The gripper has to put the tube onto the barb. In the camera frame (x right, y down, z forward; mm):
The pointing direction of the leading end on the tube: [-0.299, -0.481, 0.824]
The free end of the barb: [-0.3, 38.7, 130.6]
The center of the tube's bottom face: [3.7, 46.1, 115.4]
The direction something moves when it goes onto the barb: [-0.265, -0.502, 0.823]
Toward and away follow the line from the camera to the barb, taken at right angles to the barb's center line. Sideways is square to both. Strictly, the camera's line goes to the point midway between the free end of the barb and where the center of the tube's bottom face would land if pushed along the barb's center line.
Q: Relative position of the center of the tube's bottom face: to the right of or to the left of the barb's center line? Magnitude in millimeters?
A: left, 0.3 mm
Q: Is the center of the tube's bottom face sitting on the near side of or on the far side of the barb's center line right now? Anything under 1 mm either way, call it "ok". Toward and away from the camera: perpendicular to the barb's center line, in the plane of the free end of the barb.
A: near side
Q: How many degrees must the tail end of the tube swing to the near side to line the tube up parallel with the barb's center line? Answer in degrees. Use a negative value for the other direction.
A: -1
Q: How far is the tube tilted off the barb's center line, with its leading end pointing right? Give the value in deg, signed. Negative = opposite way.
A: -2
